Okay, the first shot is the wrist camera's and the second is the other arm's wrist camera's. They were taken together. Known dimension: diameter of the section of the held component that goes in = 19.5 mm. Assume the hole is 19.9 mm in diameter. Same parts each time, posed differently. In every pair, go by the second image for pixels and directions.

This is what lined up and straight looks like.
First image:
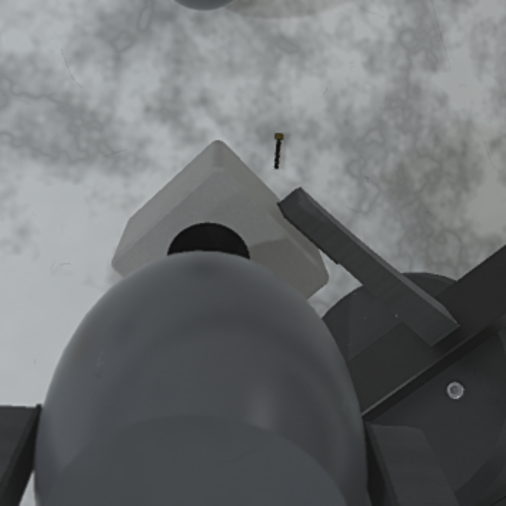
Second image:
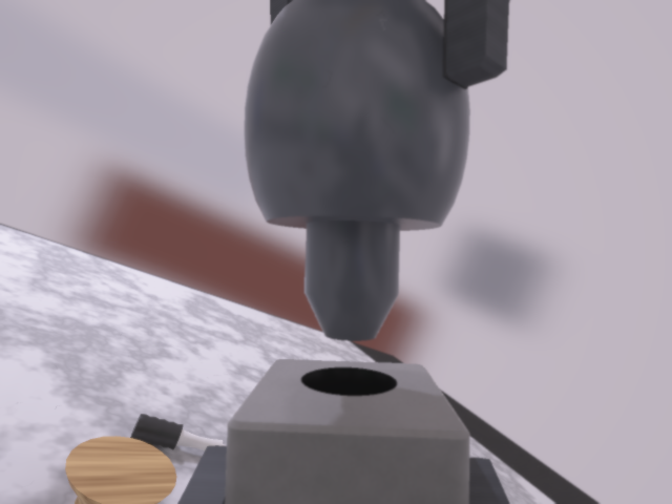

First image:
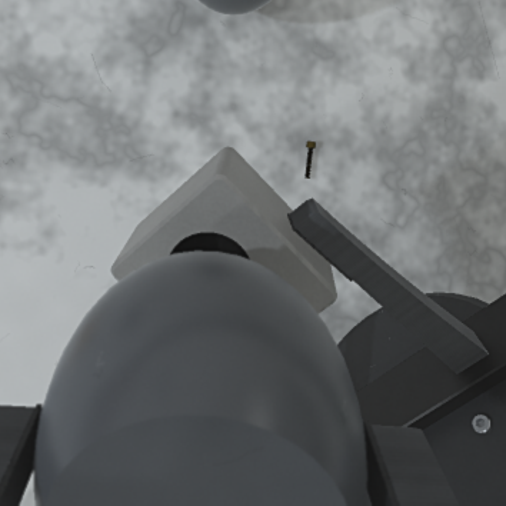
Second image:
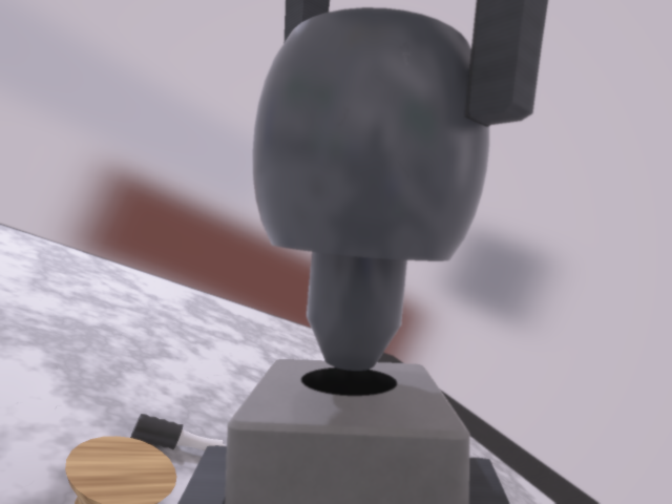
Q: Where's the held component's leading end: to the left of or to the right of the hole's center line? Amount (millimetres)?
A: right, 0.1 mm
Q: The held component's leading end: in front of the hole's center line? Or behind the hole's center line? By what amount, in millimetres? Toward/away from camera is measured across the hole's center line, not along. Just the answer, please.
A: behind, 0.1 mm
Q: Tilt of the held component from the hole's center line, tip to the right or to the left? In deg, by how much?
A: left, 3°
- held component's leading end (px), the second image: (349,361)
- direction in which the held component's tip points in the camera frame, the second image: [-0.09, 0.99, 0.06]

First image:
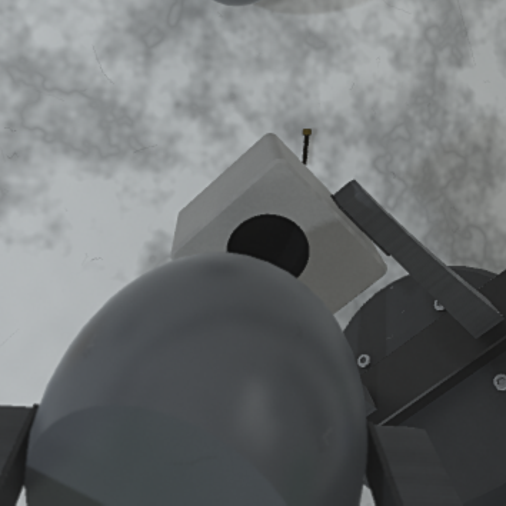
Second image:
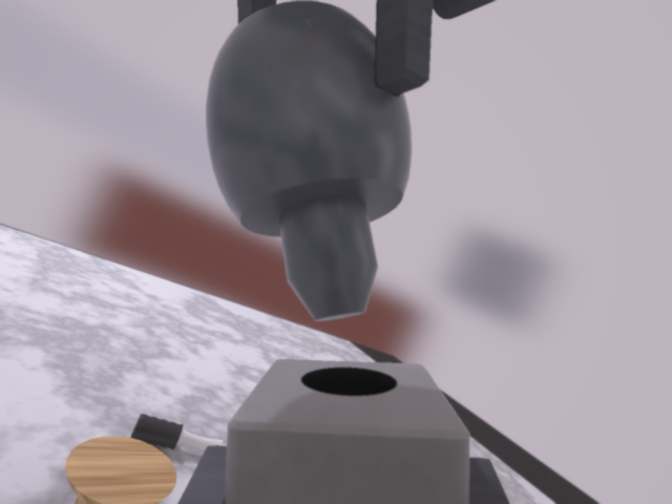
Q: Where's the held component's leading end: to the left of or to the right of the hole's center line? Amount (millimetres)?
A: left, 2.2 mm
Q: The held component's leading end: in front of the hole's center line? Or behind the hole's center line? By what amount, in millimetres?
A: behind, 0.2 mm
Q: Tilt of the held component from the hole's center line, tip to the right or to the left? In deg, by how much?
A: right, 11°
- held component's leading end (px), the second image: (340,316)
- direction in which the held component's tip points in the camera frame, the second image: [0.16, 0.96, -0.22]

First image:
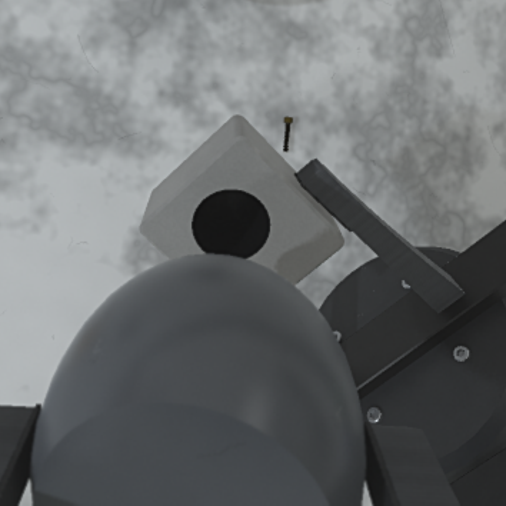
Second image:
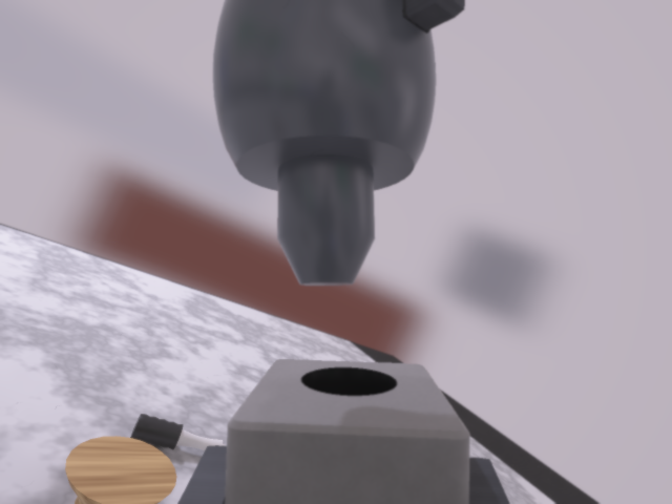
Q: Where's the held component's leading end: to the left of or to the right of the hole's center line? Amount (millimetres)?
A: left, 5.0 mm
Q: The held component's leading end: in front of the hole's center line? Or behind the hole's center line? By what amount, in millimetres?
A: in front, 4.2 mm
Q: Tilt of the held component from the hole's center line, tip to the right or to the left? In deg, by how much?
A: right, 2°
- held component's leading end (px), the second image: (326,284)
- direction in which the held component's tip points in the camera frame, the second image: [0.01, 0.99, -0.14]
